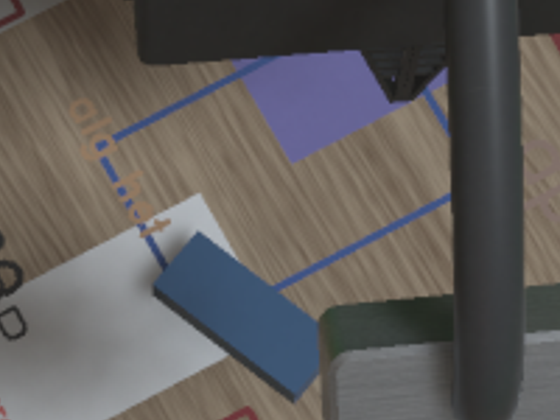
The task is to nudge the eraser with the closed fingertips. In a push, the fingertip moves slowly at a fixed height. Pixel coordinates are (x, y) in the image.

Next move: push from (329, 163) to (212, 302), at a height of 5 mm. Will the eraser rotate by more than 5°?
Yes
